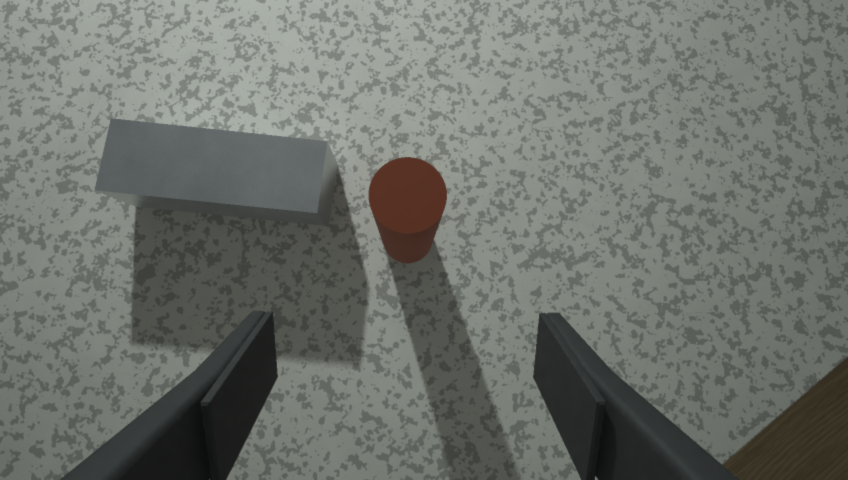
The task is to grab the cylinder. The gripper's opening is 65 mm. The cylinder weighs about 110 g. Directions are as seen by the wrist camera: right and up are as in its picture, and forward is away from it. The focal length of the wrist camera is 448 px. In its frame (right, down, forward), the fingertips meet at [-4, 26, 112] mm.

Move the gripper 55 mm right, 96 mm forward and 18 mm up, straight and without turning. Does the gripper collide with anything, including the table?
No
